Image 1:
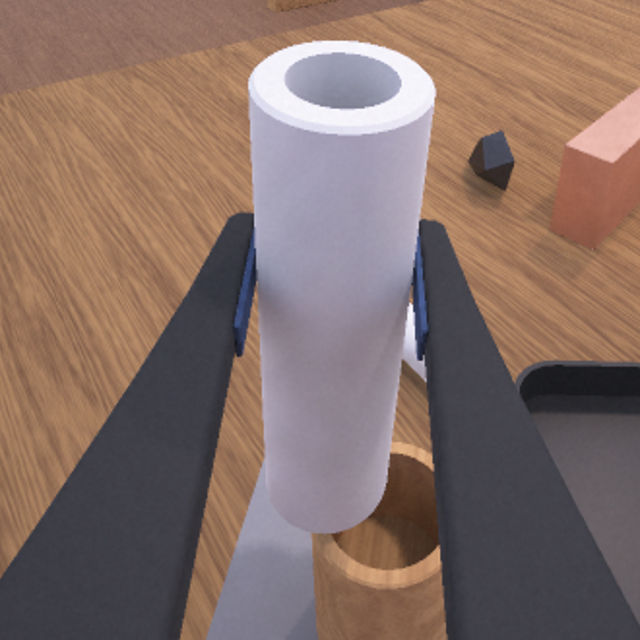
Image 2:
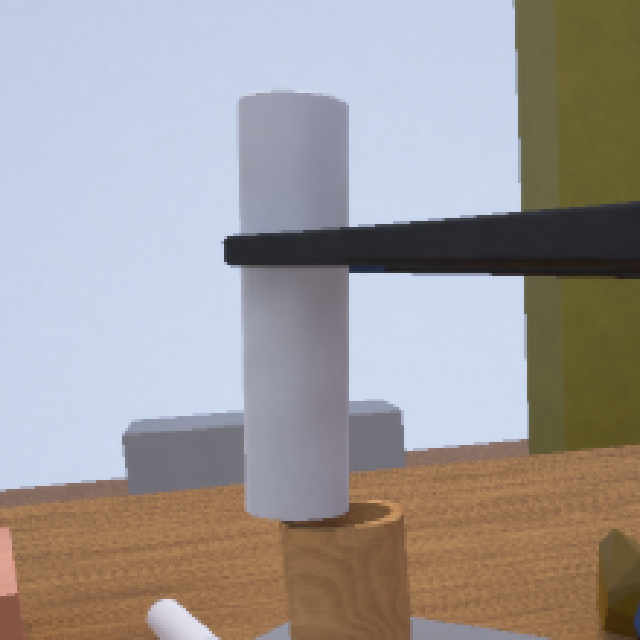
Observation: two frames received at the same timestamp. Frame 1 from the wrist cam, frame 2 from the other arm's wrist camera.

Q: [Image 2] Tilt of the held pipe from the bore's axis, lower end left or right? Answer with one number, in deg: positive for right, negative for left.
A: -4

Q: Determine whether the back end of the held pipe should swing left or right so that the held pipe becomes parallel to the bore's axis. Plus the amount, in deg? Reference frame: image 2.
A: Left, 4°

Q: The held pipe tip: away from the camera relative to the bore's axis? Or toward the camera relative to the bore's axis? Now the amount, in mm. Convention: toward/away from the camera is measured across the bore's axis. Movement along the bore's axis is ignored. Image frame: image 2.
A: Toward, 7 mm

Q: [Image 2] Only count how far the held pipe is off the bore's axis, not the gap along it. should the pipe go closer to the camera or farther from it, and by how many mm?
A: farther from the camera, 7 mm

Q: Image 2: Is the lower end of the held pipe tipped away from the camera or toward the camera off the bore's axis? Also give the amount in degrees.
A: Toward, 1°
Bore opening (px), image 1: [388, 506]
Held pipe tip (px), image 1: [327, 473]
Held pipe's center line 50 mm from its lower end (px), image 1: [336, 243]
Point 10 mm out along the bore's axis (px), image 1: [389, 468]
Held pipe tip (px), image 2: [298, 508]
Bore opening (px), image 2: [341, 513]
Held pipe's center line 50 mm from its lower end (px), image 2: [294, 238]
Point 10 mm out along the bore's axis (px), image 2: [337, 464]
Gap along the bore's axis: 3 mm
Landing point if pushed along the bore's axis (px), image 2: [299, 525]
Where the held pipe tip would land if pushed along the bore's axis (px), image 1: [327, 485]
